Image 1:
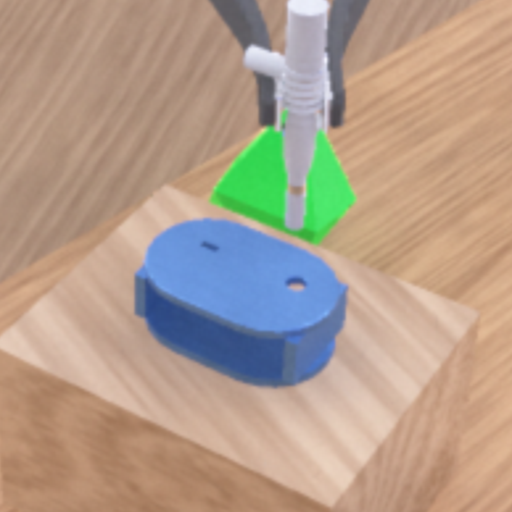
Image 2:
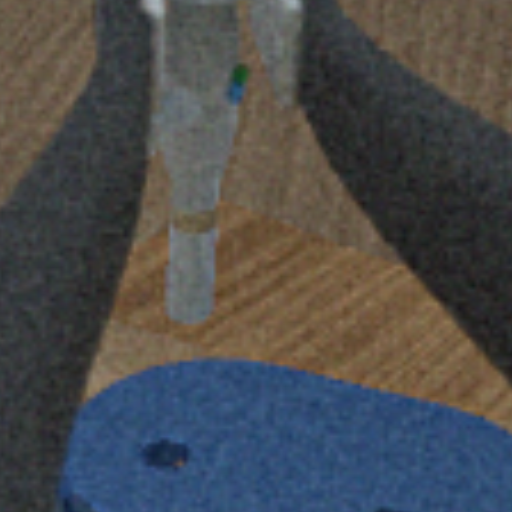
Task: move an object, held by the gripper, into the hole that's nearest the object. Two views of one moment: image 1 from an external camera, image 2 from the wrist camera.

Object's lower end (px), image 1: (294, 224)
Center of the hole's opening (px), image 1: (296, 282)
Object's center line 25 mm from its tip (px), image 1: (300, 134)
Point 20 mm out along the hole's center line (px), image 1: (301, 214)
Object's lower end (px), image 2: (188, 311)
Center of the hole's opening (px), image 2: (165, 452)
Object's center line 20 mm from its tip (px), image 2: (197, 124)
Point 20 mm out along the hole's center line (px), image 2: (174, 287)
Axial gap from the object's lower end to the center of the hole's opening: 17 mm
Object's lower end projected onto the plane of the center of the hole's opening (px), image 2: (180, 452)
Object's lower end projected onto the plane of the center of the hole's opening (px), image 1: (290, 282)
